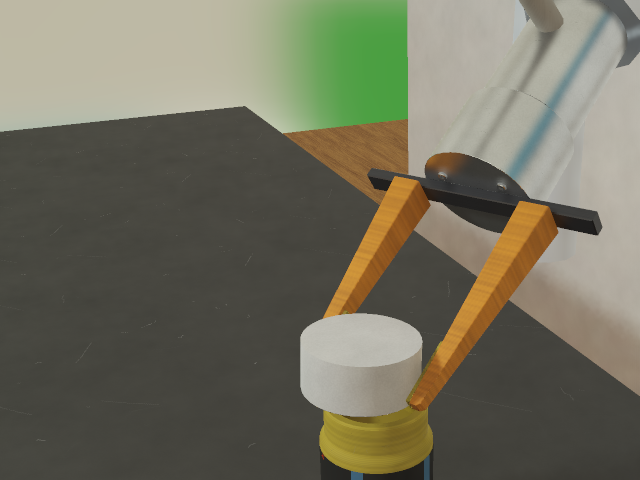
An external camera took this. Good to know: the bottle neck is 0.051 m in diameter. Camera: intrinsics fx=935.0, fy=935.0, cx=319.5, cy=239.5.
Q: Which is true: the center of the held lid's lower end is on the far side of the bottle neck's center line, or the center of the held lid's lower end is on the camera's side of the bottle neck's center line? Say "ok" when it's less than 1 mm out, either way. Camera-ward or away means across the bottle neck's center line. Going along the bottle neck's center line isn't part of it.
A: camera's side
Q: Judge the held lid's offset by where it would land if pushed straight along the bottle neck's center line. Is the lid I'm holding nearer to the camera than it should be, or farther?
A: It's nearer than it should be.
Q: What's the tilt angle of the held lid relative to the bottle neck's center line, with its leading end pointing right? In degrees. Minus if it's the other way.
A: -2
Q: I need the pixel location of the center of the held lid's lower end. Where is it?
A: (360, 386)
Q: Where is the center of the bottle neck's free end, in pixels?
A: (375, 401)
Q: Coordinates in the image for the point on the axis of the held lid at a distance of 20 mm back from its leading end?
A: (361, 346)
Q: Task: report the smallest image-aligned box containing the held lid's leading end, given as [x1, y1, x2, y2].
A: [301, 359, 420, 417]
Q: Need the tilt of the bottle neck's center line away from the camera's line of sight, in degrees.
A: 60°
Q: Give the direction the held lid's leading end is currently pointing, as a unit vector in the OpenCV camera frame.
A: [0.00, 0.94, 0.34]
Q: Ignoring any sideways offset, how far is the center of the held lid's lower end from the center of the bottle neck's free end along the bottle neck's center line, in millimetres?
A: 22.8 mm
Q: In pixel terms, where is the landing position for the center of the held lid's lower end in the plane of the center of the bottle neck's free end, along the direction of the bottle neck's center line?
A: (361, 430)
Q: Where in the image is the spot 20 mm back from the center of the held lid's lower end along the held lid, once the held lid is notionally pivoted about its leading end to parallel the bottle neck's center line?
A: (359, 346)
